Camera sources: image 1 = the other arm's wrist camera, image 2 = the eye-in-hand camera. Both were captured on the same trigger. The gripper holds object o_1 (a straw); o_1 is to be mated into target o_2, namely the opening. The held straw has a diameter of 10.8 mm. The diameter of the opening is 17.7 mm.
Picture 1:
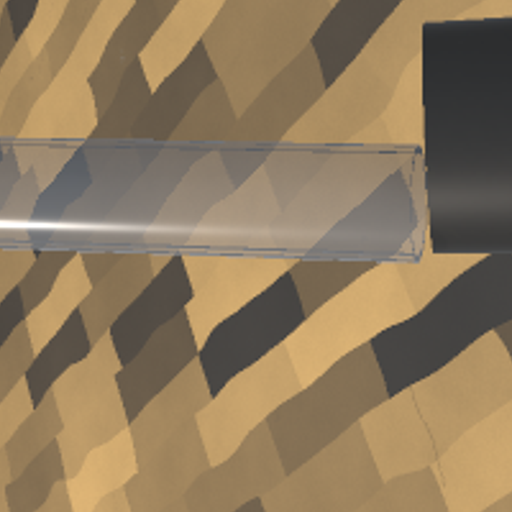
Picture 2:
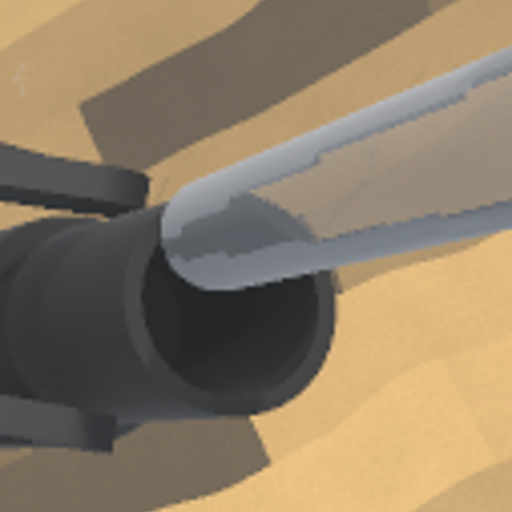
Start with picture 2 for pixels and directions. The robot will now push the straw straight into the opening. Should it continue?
No. Tilt the straw's back end 11 deg to the far side, pivoting on its leading end. Move the straw 6.5 mm toward the bottom of the picture. Then slide it straight in.
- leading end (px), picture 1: (417, 203)
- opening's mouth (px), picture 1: (428, 137)
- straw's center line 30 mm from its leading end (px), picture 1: (89, 195)
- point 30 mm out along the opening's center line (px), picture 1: (114, 149)
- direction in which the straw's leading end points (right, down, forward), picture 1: [0.98, 0.02, -0.19]
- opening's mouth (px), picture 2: (230, 302)
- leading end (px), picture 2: (217, 233)
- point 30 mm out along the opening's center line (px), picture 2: (401, 272)
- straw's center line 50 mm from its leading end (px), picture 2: (411, 172)
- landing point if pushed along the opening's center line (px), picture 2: (212, 235)
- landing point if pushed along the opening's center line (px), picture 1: (430, 203)
